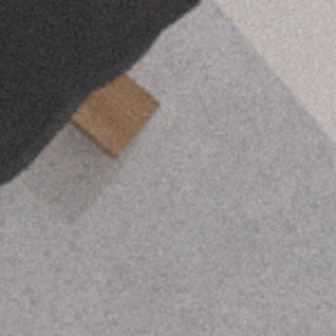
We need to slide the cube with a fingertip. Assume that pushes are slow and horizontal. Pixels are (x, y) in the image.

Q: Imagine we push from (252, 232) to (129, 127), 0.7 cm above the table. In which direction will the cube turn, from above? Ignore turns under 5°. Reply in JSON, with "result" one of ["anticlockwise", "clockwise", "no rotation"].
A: {"result": "no rotation"}
